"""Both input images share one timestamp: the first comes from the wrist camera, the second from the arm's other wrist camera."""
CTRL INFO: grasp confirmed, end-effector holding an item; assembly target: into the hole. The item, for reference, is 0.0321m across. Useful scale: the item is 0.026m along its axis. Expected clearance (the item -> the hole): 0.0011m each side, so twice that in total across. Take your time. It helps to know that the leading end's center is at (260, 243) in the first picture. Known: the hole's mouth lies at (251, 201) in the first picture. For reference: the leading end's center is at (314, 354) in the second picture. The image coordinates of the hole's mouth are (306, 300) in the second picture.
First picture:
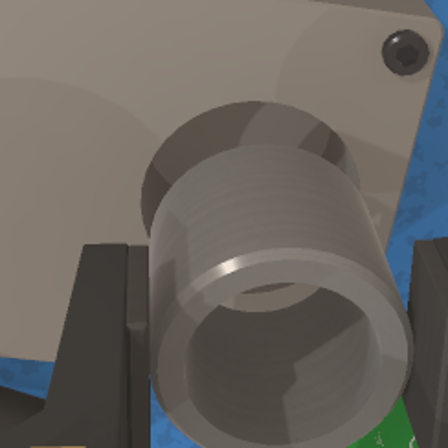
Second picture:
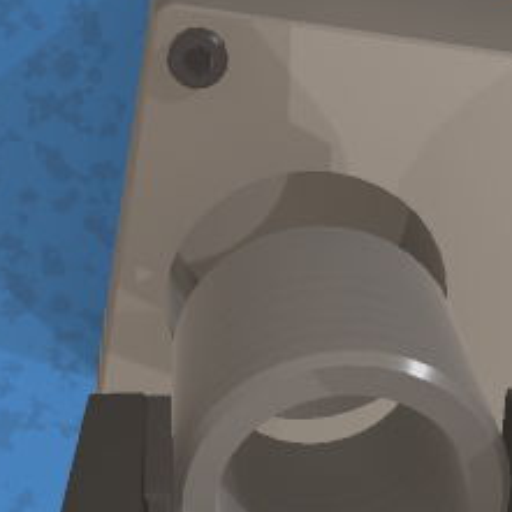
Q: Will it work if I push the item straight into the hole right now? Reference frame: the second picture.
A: Yes. It's lined up and straight, so push it straight in.
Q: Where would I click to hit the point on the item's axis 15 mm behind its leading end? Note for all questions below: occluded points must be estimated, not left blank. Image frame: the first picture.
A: (272, 308)
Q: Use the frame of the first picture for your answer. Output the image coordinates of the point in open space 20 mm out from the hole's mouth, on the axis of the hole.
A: (265, 278)
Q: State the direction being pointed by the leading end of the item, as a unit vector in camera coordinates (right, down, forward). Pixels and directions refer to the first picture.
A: [-0.05, -0.35, 0.93]
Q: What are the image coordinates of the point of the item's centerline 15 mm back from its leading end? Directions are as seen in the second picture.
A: (329, 433)
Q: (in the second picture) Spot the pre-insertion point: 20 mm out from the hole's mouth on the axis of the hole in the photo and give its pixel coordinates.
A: (324, 394)
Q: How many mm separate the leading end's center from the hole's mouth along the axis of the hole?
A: 11.8 mm
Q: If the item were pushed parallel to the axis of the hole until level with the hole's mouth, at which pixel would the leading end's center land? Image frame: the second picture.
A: (304, 301)
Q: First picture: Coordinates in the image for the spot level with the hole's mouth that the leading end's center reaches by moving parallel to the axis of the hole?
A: (252, 200)
